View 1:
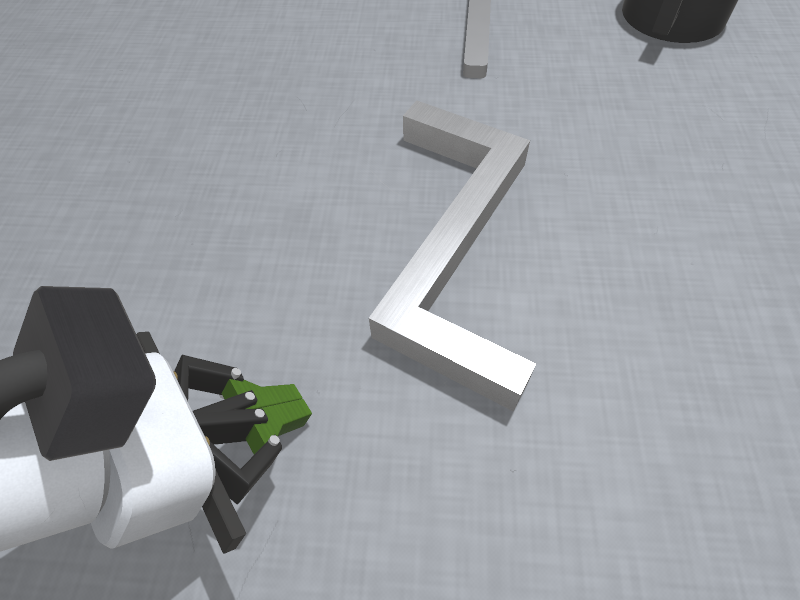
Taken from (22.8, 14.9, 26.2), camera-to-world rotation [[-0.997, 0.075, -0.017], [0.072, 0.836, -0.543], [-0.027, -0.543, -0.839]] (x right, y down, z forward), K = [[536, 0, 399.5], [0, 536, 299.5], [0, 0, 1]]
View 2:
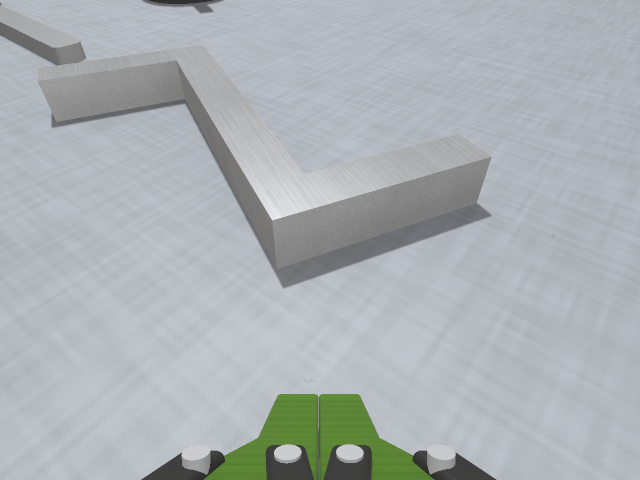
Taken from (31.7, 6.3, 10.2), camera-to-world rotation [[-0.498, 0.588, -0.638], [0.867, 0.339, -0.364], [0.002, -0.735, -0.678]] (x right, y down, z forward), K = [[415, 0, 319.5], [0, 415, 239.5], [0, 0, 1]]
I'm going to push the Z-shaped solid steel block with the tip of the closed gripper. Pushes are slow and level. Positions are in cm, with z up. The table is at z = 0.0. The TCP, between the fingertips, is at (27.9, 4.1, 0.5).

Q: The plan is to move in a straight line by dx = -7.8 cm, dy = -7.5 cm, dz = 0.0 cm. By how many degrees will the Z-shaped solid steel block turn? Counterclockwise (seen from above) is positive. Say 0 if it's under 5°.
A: 0

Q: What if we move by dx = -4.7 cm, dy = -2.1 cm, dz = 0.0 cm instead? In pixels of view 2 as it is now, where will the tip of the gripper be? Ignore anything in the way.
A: (333, 261)
